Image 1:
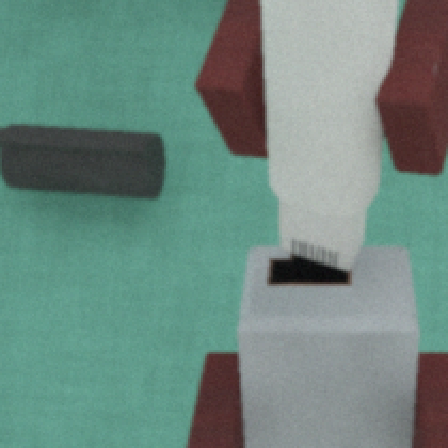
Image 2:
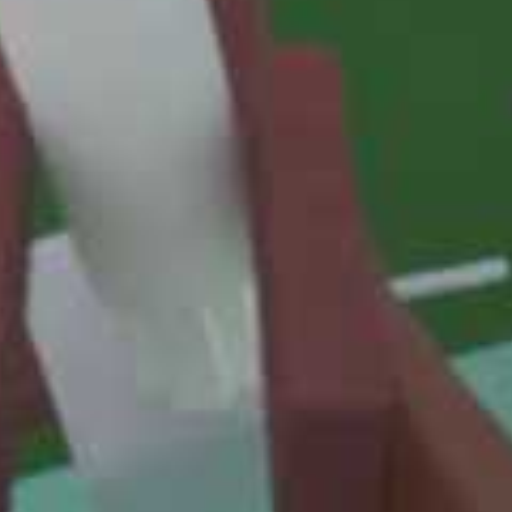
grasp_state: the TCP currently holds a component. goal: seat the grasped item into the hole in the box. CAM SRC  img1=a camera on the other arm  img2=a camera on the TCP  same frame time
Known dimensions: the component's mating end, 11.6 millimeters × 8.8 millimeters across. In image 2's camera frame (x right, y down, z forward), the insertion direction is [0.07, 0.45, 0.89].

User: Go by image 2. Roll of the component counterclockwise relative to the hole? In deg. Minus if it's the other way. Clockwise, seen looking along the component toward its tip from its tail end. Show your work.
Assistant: Across its tip, its midline runs from (144, 366) to (268, 356)
Matched to the hole, that would run from (146, 383) to (264, 338)
So it's rolled about 20° clockwise
Answer: -20

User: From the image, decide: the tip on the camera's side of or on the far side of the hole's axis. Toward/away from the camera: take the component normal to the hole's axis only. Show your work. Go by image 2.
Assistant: Image 2: tip at (205, 361), hole at (211, 325)
Image 1: tip at (322, 245), hole at (309, 271)
Let g be the gap along the axis, d the offset away from image 2's camera, and s the offset to the right in image 2
s ≈ -0.8 mm
In image 2 it looks -3.2 mm out along the axis: 0.3 g + 0.96 d + 0.01 s = -3.2
In image 1 it looks 4.1 mm out along the axis: 0.86 g - 0.49 d + 0.16 s = 4.1
Solving: g = 2.6 mm, d = -4.1 mm
Answer: camera's side

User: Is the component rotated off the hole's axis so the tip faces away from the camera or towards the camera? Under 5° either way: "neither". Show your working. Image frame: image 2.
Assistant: If it were straight, the component would be seen about 16° from end-on
It's seen about 38° from end-on
Its tail end leans 38 - 16 = 22° away from the camera, so its tip points towards the camera
Answer: towards

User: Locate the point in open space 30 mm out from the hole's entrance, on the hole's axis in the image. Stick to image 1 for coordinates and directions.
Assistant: (307, 86)

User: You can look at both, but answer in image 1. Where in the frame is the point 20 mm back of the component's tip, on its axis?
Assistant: (324, 157)

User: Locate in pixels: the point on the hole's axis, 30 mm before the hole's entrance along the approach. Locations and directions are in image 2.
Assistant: (204, 213)

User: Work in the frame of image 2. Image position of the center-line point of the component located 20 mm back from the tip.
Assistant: (163, 219)

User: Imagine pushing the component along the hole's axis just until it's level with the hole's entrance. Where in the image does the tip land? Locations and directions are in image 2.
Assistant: (206, 369)

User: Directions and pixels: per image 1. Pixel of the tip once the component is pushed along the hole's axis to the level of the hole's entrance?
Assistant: (322, 259)

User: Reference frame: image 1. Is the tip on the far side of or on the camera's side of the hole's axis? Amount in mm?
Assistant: 3.7 mm to the far side

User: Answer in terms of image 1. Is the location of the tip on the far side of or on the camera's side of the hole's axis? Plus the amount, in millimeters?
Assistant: 3.7 mm to the far side
